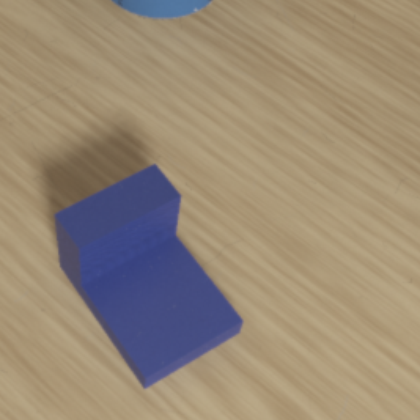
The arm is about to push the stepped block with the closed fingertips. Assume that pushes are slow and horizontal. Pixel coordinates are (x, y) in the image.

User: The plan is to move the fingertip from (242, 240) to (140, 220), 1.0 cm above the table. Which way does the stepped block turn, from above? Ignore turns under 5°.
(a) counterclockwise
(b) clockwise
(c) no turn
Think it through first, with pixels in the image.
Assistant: In the image, it goes mostly left.
The center of mass is at (136, 265). Projected to the push's height, it's at (135, 270).
The push's line passes above the center of mass.
Pushing left, above the center of mass, turns it counterclockwise.
Answer: a
